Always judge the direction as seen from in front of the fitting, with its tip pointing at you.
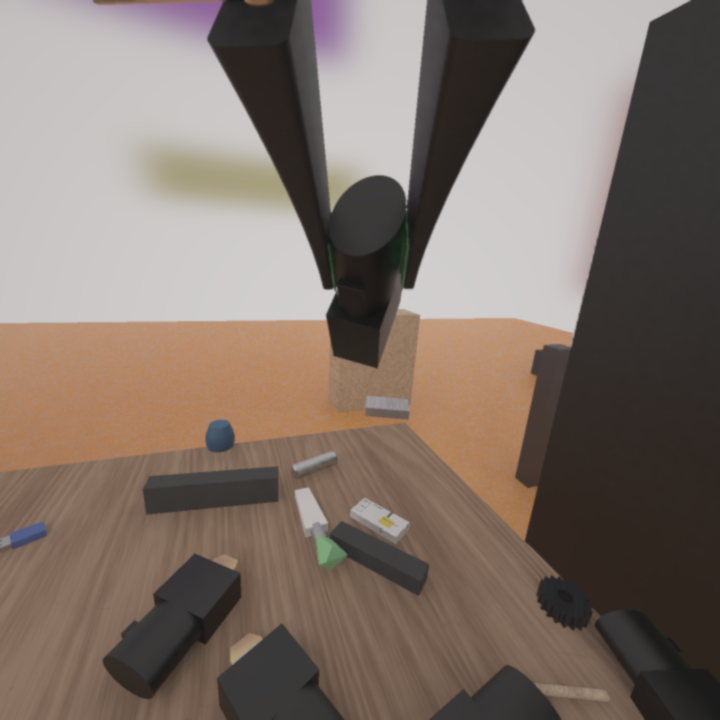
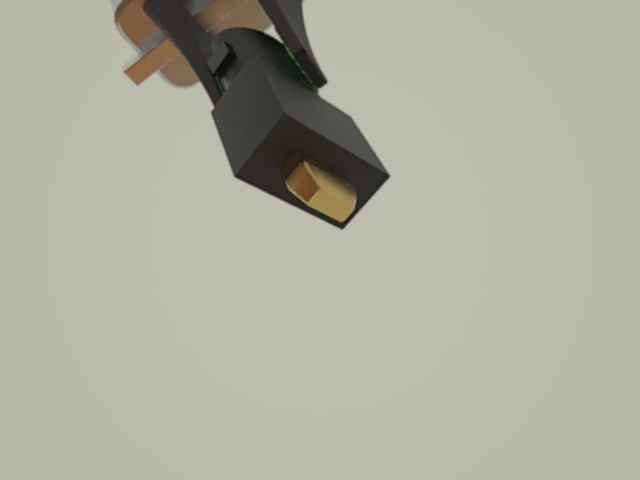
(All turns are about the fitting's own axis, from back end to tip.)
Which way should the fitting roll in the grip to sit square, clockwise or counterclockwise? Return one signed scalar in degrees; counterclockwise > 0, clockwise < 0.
-18

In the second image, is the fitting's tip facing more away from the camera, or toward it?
Toward
